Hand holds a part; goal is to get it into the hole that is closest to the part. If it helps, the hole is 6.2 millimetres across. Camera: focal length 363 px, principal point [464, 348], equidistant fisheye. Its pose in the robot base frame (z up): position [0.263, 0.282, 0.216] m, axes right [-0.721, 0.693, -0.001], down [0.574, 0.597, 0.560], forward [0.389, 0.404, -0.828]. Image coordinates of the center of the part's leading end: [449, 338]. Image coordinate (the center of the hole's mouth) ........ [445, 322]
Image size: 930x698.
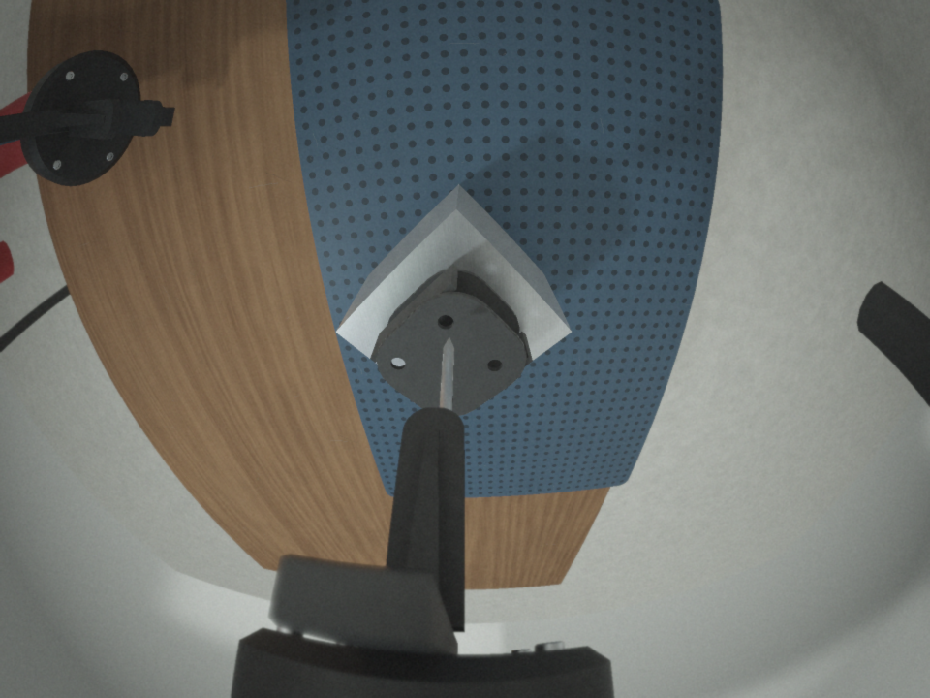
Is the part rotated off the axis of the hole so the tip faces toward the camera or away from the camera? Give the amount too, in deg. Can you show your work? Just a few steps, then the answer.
If it were straight, the part would be seen about 32° from end-on
It's seen about 39° from end-on
Its back end leans 39 - 32 = 7° away from the camera, so its tip points toward the camera
So: toward, 7°

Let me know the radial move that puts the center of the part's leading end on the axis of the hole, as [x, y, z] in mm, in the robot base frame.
[0.4, -2.0, 0.0]

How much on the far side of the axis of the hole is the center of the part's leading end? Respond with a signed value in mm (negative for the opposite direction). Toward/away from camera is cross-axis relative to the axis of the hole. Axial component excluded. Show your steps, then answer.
Tip at [449, 338], hole at [445, 322]
Gap along the axis ≈ 9.3 mm
Pushed straight in, it lands at [450, 325]
Its miss has a component of 2.3 px away from the camera
Scale that way ≈ 2.28 px/mm
Offset = 2.3 / 2.28 = 1.0 mm
So: 1.0

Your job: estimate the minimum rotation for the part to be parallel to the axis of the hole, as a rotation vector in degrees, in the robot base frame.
[5, -5, 0]

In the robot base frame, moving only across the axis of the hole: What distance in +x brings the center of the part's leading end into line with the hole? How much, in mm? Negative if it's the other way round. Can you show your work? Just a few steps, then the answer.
Move right ≈ -1.8 mm, along [-0.65, 0.76, 0.00]
Move away from the camera ≈ -1.0 mm, along [0.76, 0.65, 0.00]
x: -1.8 × -0.65 + -1.0 × 0.76 = 0.4 mm
So: 0.4

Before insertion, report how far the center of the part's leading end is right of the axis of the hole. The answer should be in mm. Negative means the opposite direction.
1.8

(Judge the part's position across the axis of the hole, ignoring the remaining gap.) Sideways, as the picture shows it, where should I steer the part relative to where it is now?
Further left

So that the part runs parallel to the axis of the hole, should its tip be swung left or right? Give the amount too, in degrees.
right, 1°

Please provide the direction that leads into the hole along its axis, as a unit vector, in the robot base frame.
[0.00, 0.00, -1.00]

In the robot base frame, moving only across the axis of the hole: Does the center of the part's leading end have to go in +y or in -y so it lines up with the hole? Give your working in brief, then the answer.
Move right ≈ -1.8 mm, along [-0.65, 0.76, 0.00]
Move away from the camera ≈ -1.0 mm, along [0.76, 0.65, 0.00]
y: -1.8 × 0.76 + -1.0 × 0.65 = -2.0 mm
So: -y

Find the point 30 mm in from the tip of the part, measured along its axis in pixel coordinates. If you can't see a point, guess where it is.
[446, 402]

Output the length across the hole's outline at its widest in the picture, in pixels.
16 px

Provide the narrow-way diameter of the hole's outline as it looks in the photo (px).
14 px

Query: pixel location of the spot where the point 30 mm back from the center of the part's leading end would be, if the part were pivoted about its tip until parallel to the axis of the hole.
[445, 393]
